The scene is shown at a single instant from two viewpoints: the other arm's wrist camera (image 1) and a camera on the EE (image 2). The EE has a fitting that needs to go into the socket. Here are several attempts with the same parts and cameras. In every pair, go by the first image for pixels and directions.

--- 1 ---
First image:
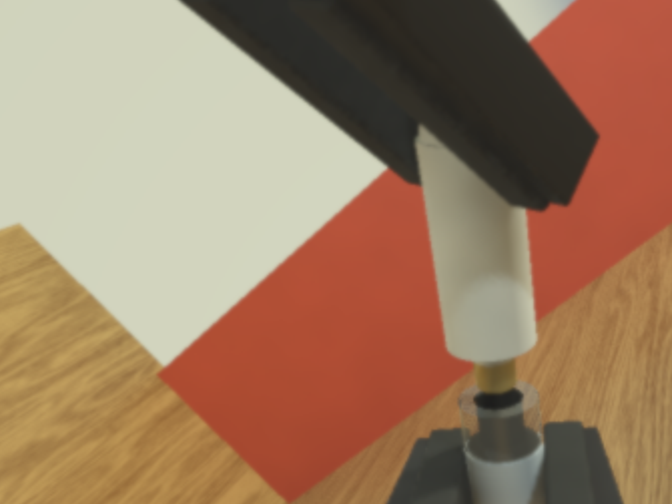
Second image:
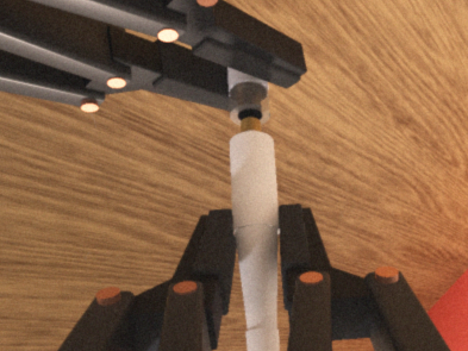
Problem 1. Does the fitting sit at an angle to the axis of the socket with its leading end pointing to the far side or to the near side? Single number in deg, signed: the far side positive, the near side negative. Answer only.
0.0
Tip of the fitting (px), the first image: [496, 383]

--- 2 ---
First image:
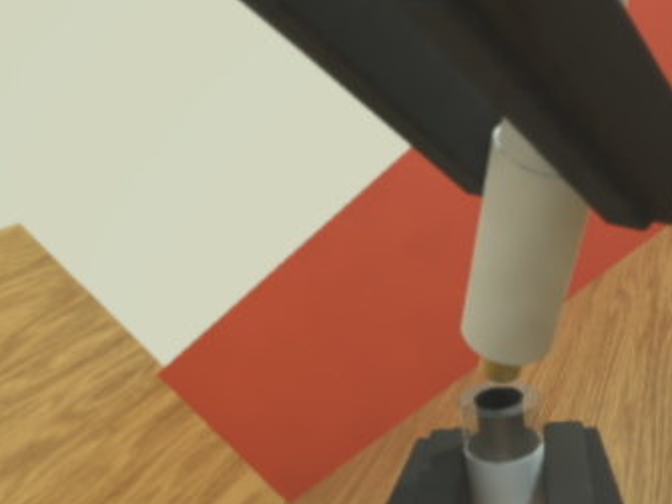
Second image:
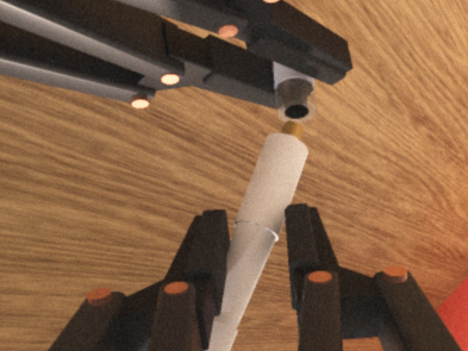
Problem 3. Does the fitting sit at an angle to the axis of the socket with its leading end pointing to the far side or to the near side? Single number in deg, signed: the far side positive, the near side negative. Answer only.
16.7
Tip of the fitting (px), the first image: [499, 369]

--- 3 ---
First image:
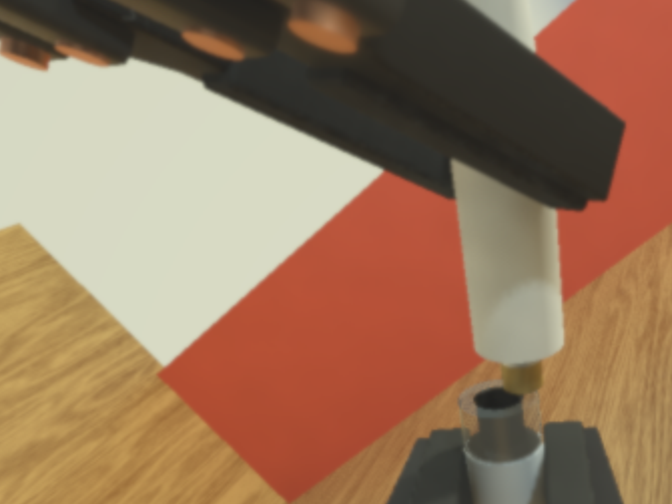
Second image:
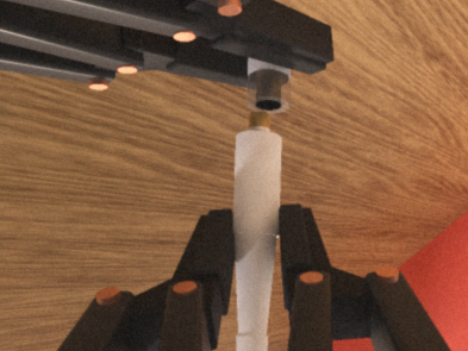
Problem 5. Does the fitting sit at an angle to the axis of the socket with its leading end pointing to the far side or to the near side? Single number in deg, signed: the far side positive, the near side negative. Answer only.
0.3
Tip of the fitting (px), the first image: [523, 384]
